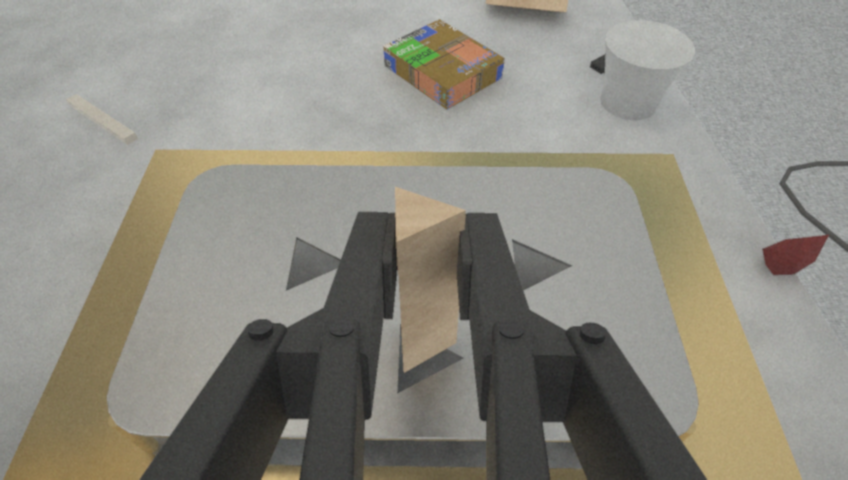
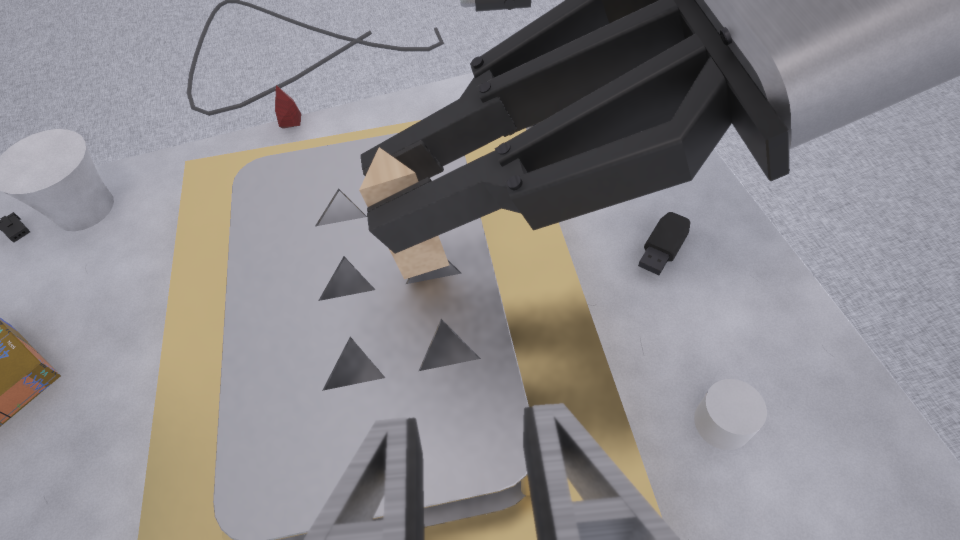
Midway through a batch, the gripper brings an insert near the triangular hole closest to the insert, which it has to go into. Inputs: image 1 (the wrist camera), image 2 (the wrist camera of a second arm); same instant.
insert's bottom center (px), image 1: [420, 344]
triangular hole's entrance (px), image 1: [420, 357]
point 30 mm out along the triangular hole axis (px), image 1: [420, 310]
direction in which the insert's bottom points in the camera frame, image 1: [0.00, 0.70, 0.72]
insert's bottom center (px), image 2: [424, 261]
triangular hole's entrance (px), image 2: [431, 265]
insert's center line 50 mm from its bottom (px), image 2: [391, 185]
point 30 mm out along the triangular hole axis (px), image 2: [422, 222]
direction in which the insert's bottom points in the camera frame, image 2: [0.16, 0.54, 0.83]
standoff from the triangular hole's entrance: 3.7 mm
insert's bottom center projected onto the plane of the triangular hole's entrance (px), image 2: [425, 266]
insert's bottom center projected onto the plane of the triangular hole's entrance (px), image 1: [420, 349]
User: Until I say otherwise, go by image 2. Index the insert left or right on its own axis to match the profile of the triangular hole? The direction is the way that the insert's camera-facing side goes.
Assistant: left
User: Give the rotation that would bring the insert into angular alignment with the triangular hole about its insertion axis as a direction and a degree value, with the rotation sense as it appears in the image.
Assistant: clockwise 4 deg
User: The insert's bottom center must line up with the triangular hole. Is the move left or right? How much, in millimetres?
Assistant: right, 2.8 mm
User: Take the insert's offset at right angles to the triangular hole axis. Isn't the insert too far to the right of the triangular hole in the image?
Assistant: No
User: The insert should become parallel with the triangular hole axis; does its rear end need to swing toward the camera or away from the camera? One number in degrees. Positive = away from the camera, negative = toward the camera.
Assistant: 0
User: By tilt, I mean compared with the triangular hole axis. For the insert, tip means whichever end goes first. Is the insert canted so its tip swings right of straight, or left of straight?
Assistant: Right
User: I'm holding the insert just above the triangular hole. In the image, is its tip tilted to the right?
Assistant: Yes
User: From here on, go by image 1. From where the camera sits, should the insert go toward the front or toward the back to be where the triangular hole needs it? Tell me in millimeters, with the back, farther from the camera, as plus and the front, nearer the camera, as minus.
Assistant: -2.8 mm
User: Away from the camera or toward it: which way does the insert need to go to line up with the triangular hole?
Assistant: toward
